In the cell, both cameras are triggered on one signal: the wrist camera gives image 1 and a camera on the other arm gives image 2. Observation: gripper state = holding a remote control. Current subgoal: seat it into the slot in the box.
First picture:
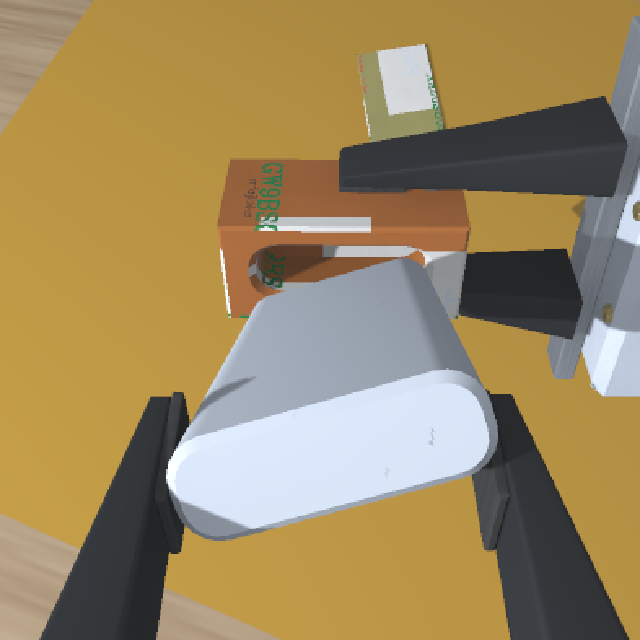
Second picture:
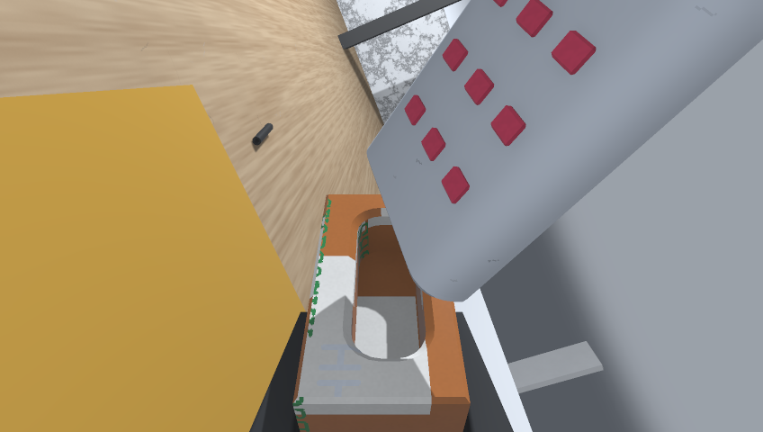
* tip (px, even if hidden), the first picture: (341, 305)
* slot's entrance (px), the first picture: (340, 273)
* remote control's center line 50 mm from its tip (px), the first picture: (336, 373)
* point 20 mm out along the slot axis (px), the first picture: (340, 332)
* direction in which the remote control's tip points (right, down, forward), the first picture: [0.04, -0.15, 0.99]
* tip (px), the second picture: (410, 218)
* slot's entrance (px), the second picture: (387, 270)
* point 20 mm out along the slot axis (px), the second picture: (388, 200)
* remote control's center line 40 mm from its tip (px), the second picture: (558, 45)
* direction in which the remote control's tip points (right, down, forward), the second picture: [-0.53, 0.66, 0.53]
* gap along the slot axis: 15.7 mm
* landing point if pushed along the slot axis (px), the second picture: (407, 271)
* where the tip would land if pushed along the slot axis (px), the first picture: (341, 259)
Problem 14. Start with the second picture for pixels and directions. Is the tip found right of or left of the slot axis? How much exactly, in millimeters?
right, 4.4 mm
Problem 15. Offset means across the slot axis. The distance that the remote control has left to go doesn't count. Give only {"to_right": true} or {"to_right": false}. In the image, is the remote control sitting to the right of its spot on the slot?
{"to_right": true}
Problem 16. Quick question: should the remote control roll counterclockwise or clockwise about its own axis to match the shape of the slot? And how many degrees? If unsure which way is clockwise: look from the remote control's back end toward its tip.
clockwise, 17 deg
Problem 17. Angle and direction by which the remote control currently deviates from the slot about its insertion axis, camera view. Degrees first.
17° counterclockwise
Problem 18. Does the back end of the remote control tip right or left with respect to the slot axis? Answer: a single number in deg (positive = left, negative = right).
-32
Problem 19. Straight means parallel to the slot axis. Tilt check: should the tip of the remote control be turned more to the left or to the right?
right
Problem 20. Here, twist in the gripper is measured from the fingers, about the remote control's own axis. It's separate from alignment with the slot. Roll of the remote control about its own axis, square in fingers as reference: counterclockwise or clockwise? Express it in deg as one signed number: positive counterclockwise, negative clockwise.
+16
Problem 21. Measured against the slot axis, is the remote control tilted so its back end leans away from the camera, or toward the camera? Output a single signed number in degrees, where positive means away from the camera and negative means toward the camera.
+3
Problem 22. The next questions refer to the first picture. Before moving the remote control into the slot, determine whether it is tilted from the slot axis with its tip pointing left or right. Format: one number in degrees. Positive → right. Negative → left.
+1
